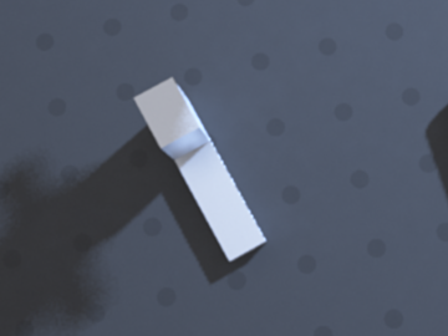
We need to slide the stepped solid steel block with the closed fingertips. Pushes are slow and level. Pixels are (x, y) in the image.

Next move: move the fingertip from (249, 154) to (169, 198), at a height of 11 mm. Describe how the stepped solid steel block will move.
It slides, and turns clockwise by about 35° (seen from above).

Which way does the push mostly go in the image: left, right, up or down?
left
